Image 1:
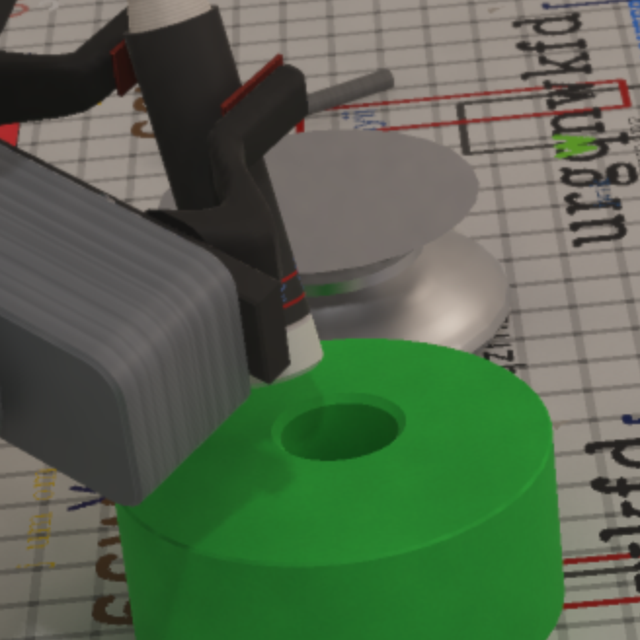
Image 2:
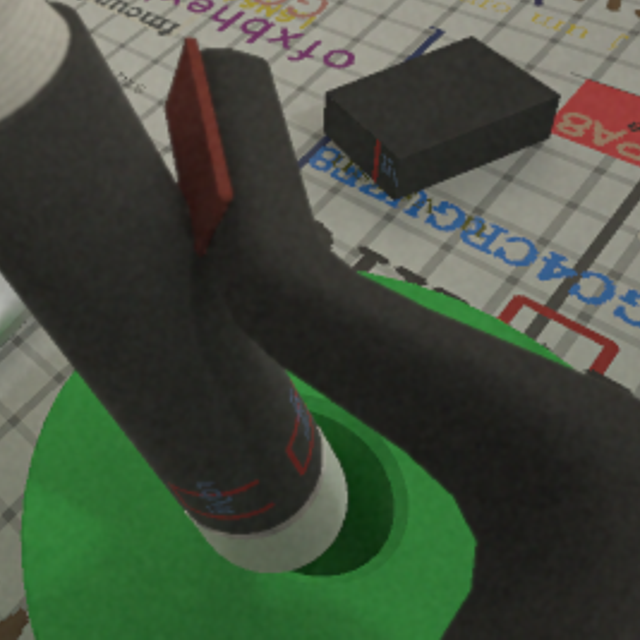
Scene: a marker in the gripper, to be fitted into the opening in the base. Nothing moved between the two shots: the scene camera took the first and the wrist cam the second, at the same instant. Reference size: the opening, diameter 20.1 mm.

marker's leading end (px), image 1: (278, 373)
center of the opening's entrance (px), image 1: (338, 426)
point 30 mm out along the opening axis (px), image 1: (321, 268)
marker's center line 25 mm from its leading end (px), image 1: (235, 231)
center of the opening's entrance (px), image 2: (301, 480)
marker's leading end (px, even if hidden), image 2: (270, 496)
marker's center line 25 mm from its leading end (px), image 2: (177, 359)
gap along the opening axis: 12 mm
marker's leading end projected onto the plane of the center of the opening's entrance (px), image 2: (270, 547)
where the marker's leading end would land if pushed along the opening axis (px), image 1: (286, 436)

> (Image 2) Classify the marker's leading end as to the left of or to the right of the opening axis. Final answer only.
left

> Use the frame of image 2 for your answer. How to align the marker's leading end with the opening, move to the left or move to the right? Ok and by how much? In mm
3 mm right

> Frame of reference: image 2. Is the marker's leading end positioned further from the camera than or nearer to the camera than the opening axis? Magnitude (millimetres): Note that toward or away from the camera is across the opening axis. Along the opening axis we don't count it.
8 mm nearer

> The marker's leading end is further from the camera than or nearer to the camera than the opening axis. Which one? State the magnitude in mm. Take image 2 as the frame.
8 mm nearer

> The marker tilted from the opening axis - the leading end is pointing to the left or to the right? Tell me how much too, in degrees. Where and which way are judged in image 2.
19 deg right

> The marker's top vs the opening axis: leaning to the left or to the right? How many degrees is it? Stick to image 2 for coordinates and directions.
19 deg left

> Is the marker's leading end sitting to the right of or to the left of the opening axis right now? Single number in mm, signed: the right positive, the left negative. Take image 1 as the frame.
-9

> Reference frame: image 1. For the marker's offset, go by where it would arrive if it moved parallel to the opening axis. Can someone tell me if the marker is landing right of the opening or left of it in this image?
It's landing left of it.
